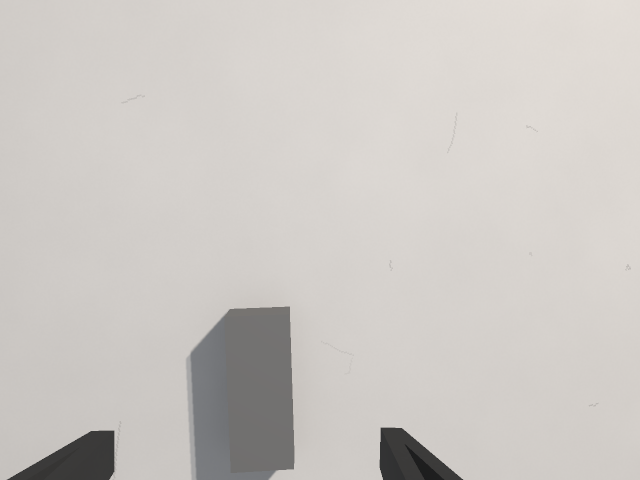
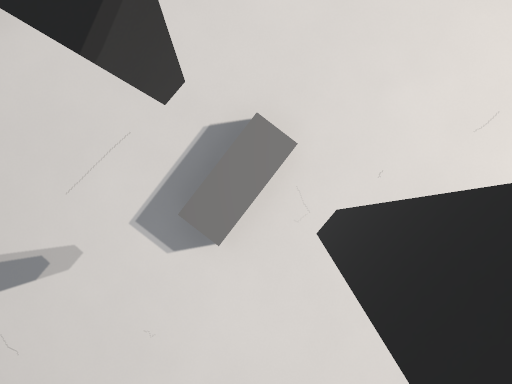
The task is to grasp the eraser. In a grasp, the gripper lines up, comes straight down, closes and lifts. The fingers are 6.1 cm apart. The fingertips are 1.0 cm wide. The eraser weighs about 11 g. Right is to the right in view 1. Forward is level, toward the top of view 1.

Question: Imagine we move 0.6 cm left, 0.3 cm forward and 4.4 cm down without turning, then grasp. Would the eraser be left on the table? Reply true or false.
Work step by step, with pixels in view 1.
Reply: Open fingertips: (152, 367) and (335, 367)
Their height above the table: 1.4 cm
Way in: clear.
Between the pads: nothing. They close 0.2 cm short of it.
Answer: true
